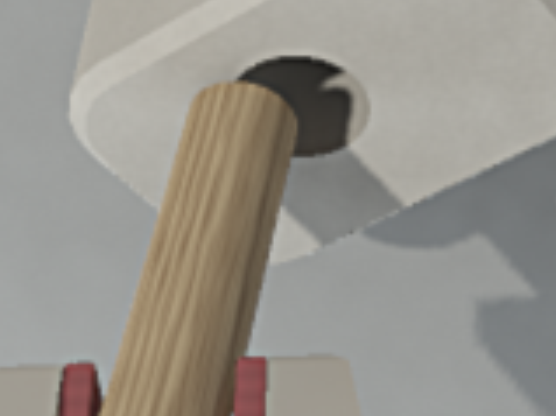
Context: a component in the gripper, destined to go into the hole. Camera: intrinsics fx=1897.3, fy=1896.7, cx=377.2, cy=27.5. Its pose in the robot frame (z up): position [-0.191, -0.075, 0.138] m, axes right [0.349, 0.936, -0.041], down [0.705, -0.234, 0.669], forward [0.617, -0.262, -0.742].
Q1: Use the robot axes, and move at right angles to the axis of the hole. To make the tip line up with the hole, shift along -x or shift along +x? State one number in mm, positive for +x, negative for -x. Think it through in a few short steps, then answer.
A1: Move right ≈ 4.7 mm, along [0.46, 0.89, 0.00]
Move to the far side ≈ -0.8 mm, along [0.89, -0.46, 0.00]
x: 4.7 × 0.46 + -0.8 × 0.89 = 1.5 mm
Answer: 1.5

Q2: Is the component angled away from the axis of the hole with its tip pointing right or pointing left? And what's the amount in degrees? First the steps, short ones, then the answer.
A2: Tip at [243, 121]
30 mm back along its center line: [170, 403]
If it were straight, that would be at [205, 404]
The difference has a component of 35.4 px left
At about 13.4 px/mm, that's 35.4 / 13.4 = 2.6 mm
Its rear end leans asin(2.6 / 30) = 5° that way, so its tip points right
Answer: right, 5°

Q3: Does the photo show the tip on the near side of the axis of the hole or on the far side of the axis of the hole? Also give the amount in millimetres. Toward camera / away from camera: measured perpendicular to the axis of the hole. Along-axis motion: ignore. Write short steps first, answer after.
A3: Tip at [243, 121], hole at [299, 107]
Gap along the axis ≈ 1.7 mm
Pushed straight in, it lands at [244, 107]
Its miss has a component of 6.4 px to the far side
Scale that way ≈ 8.16 px/mm
Offset = 6.4 / 8.16 = 0.8 mm
Answer: far side, 0.8 mm

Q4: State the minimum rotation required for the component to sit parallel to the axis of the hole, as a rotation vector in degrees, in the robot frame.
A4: [-5, 2, 0]

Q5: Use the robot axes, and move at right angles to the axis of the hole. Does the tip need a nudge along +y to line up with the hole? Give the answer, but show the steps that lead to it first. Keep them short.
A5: Move right ≈ 4.7 mm, along [0.46, 0.89, 0.00]
Move to the far side ≈ -0.8 mm, along [0.89, -0.46, 0.00]
y: 4.7 × 0.89 + -0.8 × -0.46 = 4.6 mm
Answer: yes

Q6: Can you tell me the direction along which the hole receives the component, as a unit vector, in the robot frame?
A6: [0.00, 0.00, -1.00]

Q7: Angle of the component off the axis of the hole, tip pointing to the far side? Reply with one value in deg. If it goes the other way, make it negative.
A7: -1
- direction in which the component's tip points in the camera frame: [0.13, -0.67, 0.73]
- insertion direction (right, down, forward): [0.04, -0.67, 0.74]
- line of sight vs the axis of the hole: 45°
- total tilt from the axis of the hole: 5°
